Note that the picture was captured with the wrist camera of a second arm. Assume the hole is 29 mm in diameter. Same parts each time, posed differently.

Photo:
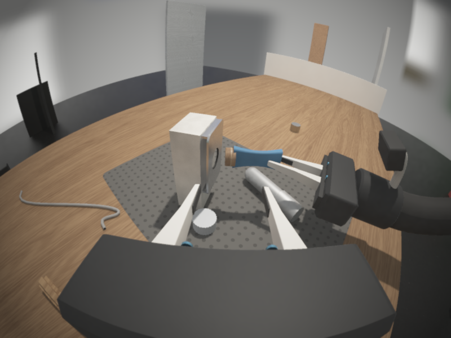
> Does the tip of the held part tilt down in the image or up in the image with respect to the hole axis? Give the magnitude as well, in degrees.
down, 8.8°
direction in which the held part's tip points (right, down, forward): [-1.00, -0.05, -0.04]

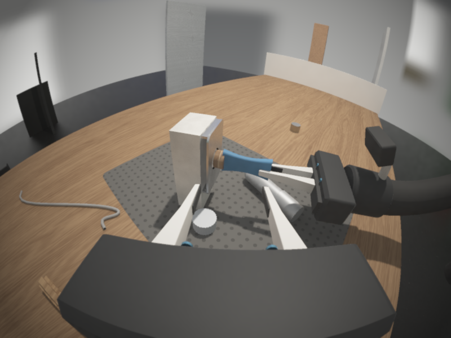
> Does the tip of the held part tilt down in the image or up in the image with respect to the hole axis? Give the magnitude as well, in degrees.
0.0°
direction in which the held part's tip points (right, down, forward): [-0.97, -0.21, 0.15]
